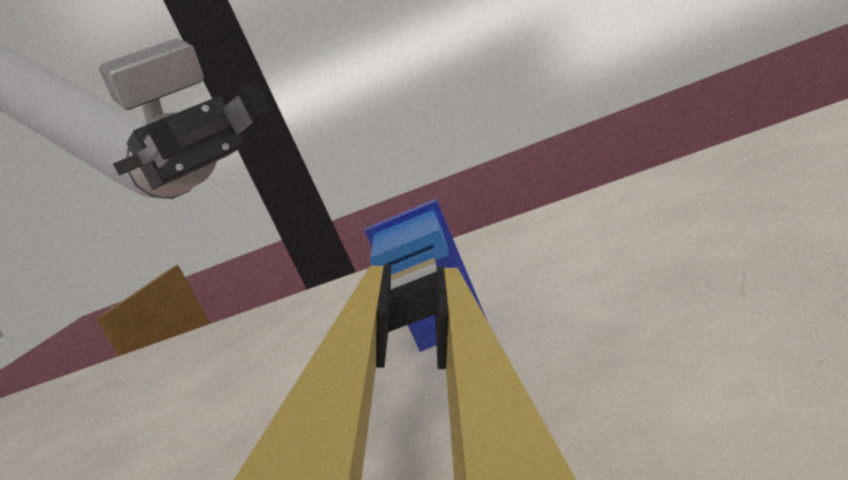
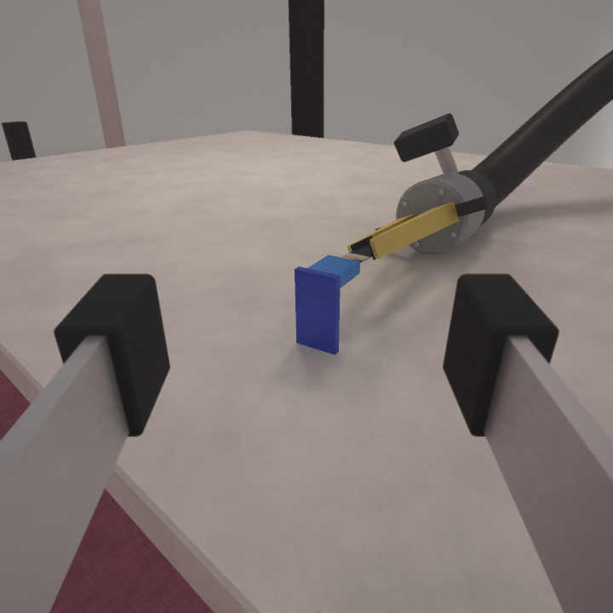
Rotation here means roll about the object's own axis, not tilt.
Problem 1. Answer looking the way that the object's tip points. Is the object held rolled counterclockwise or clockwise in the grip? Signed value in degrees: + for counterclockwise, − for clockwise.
24
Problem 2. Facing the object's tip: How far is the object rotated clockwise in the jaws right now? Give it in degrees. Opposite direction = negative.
24
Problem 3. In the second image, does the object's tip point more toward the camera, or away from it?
Toward
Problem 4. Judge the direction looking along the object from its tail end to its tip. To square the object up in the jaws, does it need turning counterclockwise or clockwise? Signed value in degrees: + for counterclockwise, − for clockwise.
-24
